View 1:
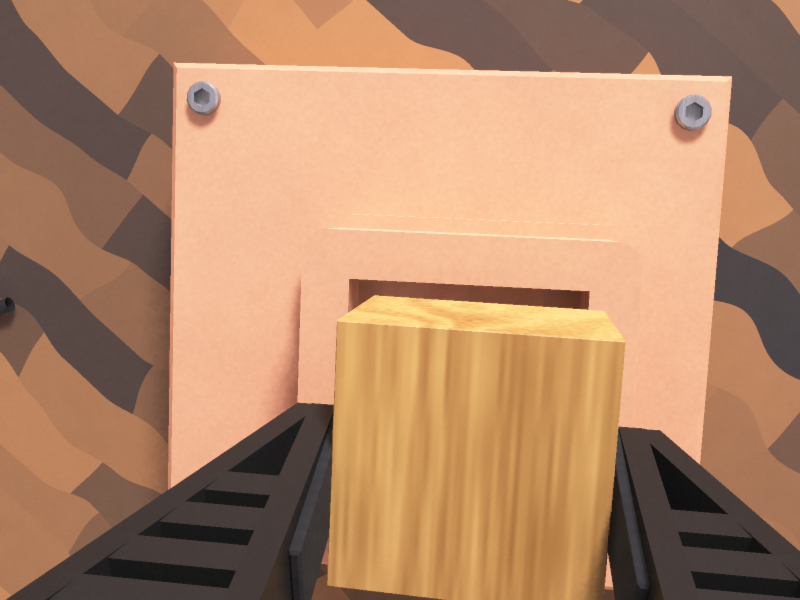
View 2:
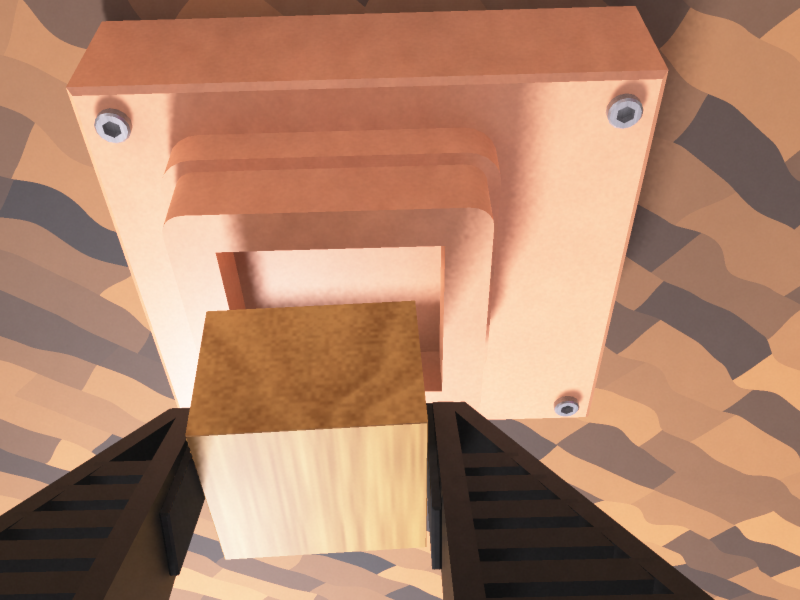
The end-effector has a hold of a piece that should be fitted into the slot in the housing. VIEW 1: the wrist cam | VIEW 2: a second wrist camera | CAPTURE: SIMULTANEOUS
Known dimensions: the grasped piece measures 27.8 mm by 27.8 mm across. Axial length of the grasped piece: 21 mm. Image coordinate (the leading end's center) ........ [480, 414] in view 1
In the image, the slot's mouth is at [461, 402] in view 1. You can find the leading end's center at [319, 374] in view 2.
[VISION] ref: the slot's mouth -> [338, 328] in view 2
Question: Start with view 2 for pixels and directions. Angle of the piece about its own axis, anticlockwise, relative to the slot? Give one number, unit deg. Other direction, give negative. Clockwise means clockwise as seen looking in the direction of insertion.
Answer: 0

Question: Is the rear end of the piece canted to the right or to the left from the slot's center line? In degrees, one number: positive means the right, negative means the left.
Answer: +2

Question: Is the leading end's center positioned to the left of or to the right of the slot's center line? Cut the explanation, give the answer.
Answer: left

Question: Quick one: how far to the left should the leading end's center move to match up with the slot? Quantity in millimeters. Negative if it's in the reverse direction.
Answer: -2

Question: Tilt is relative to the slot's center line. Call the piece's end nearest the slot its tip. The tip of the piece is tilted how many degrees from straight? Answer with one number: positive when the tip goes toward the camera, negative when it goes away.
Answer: -2°

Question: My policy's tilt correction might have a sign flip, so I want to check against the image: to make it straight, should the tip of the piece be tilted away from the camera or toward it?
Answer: The tip should be tilted toward the camera.

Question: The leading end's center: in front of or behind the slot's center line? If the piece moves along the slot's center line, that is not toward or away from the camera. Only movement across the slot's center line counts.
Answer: behind

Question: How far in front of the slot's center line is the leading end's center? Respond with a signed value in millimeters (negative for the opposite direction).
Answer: -1

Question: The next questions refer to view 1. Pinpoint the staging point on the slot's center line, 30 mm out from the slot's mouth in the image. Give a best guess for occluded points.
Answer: [451, 473]

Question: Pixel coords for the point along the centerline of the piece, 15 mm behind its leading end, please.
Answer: [472, 451]

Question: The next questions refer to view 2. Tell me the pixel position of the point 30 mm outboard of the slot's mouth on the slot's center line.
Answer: [329, 502]

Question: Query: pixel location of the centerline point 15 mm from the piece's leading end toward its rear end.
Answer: [318, 460]

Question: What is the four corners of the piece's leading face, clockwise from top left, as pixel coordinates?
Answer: [206, 310], [415, 299], [415, 428], [238, 438]

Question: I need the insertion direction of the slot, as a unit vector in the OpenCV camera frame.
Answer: [-0.02, -0.70, 0.72]

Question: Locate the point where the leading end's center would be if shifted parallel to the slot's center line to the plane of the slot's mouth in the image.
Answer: [322, 331]

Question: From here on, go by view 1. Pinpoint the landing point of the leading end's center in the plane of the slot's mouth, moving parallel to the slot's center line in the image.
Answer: [480, 398]
